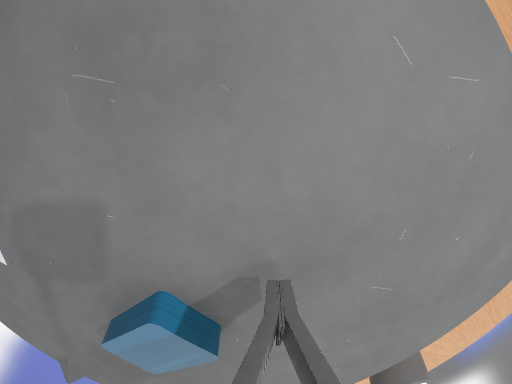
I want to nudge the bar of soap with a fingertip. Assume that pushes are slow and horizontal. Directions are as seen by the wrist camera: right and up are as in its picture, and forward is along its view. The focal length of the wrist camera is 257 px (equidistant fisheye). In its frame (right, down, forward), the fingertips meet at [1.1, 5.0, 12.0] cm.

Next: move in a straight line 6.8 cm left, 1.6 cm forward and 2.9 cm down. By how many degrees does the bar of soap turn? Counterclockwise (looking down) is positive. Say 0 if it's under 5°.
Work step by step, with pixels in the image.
The push goes from [277, 293] to [162, 321].
In the image, it goes mostly left.
The center of mass is at [157, 339].
The push's line passes above the center of mass.
Pushing left, above the center of mass, turns it counterclockwise.
Answer: 11
